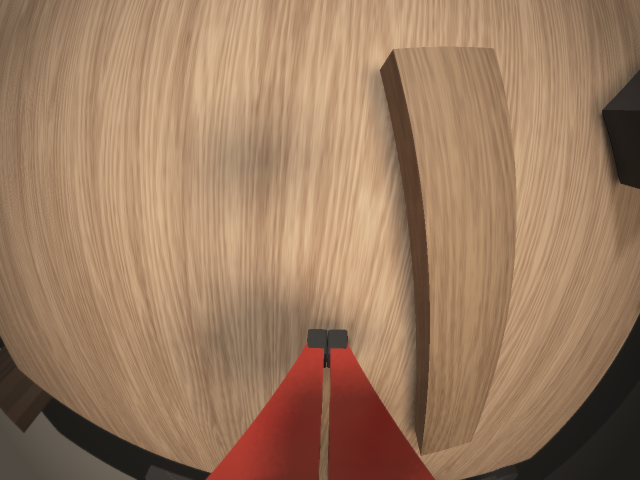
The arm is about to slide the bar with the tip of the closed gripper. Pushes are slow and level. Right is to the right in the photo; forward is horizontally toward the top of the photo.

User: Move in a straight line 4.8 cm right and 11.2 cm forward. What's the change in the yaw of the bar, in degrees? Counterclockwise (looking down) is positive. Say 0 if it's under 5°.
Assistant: -12

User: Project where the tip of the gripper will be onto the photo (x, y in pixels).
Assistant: (445, 104)

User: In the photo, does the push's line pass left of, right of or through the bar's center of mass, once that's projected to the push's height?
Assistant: Left of it
